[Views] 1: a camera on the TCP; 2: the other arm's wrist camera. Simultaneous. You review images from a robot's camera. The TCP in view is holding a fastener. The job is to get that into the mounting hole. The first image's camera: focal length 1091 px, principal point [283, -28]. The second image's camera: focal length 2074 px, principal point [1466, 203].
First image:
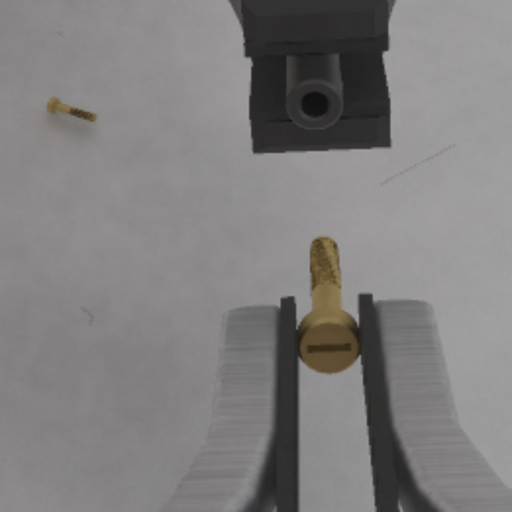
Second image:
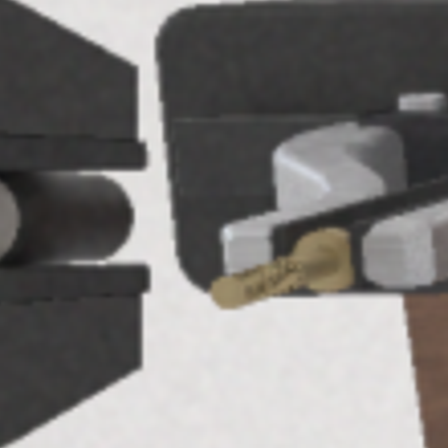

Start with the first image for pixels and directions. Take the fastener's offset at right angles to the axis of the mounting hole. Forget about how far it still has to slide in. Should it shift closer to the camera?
Yes

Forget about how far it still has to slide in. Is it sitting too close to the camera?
No

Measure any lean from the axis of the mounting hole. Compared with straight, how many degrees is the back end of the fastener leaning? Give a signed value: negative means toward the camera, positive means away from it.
-8°

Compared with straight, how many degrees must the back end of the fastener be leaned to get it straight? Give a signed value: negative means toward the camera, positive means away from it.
+8°
